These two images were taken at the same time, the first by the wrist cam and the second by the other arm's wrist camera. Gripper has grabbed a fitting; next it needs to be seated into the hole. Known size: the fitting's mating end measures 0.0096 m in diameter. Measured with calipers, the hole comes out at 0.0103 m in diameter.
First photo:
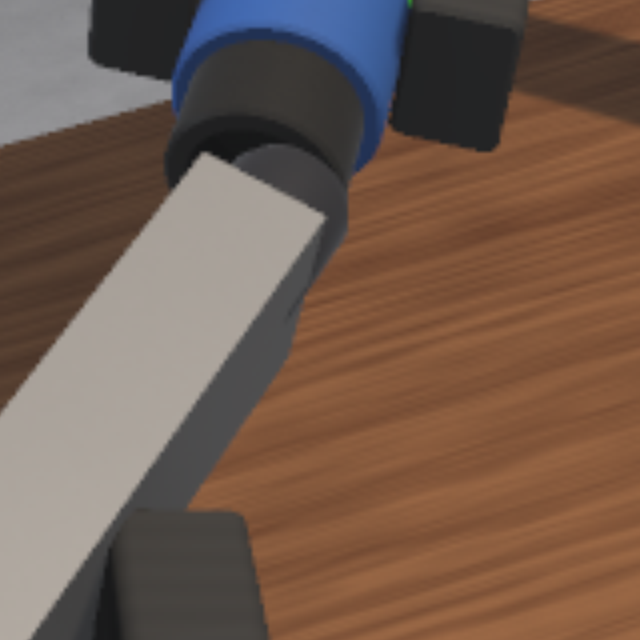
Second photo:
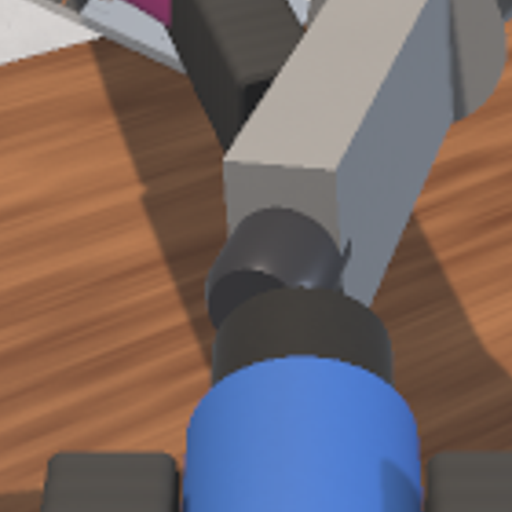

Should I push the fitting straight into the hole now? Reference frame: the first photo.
No. Tilt the fitting's tail end 15° to the right and 10° nearer to the camera, pivoting on its leading end. Move the fitting 3.3 mm to the left and 2.6 mm further from the camera. Then guide it straight in.
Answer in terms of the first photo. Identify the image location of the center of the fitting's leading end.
(299, 185)
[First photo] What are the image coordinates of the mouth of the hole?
(252, 183)
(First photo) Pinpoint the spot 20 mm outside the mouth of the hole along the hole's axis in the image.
(194, 368)
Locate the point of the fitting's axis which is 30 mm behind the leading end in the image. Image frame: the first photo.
(86, 480)
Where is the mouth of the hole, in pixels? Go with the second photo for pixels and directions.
(302, 351)
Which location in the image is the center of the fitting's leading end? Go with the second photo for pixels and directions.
(256, 313)
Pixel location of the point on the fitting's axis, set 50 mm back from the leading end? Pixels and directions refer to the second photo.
(403, 40)
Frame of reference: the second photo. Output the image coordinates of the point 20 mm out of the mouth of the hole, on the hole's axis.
(302, 186)
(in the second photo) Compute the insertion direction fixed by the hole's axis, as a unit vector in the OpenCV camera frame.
[0.00, 0.48, -0.88]
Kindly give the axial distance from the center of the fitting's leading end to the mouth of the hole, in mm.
1.7 mm
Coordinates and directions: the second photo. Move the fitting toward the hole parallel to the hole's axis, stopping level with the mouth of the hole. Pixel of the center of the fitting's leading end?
(255, 328)
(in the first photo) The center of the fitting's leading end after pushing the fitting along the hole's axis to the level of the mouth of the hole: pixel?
(303, 171)
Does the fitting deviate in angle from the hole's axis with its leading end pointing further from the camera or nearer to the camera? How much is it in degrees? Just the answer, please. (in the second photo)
nearer, 8°
